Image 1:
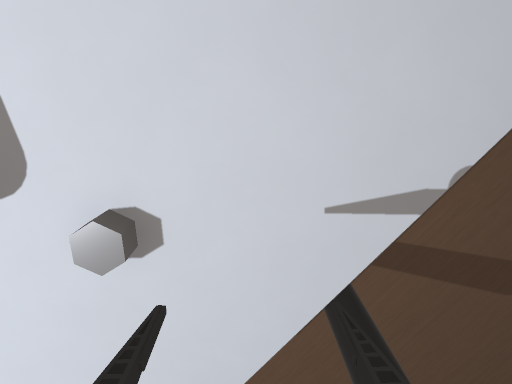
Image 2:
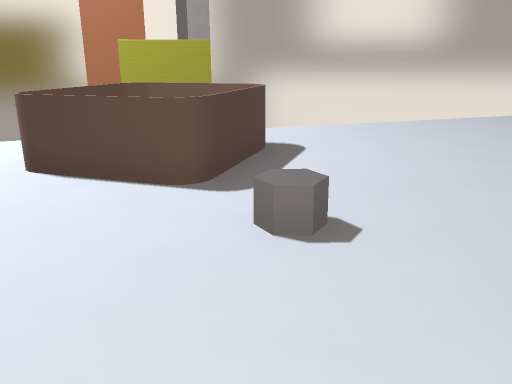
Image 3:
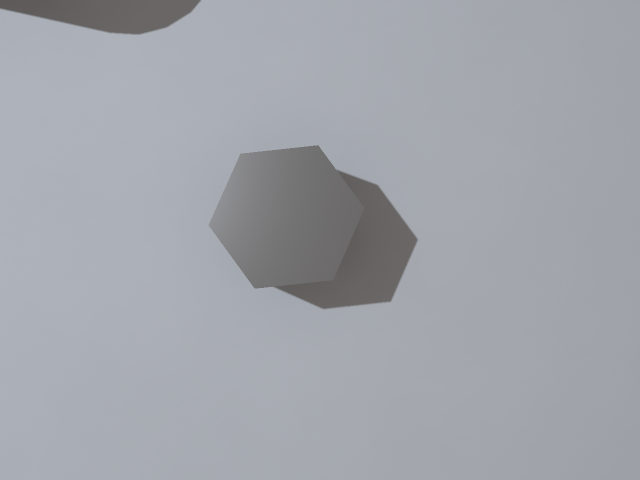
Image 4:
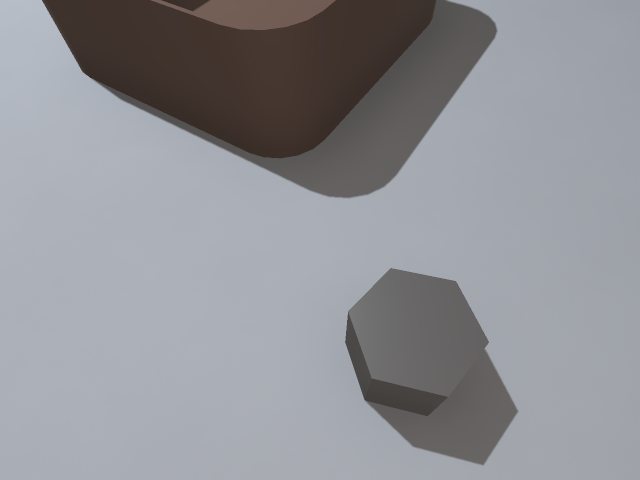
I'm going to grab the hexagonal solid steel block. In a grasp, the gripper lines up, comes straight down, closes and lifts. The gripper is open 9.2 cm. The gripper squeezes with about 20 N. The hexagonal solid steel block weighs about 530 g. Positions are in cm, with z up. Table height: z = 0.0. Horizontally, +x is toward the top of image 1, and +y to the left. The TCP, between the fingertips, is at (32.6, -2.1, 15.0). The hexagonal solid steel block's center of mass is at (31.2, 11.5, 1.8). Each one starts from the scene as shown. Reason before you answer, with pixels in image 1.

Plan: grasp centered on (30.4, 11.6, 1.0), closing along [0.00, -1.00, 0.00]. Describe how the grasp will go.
Open fingertips: (61, 246) and (155, 245)
Their height above the table: 1.0 cm
Way in: clear.
The fingers overlap it by 2.6 cm from their tips.
Width at the pads: 4.6 cm
Once gripped, the pads press on it head-on.
Weight: about 530 g
Center of mass: (105, 241), 0.8 cm horizontally from the middle of where it's gripped
The pads can hold that.
Answer: It's held firmly, and lifts cleanly.

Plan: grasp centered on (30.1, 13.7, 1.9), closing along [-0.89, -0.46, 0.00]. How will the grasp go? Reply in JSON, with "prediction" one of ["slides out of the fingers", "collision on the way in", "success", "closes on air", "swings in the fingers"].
Open fingertips: (54, 212) and (110, 289)
Their height above the table: 1.9 cm
Way in: clear.
The fingers overlap it by 1.7 cm from their tips.
They meet a corner or a slope.
That's too steep for friction to hold.
Answer: {"prediction": "slides out of the fingers"}
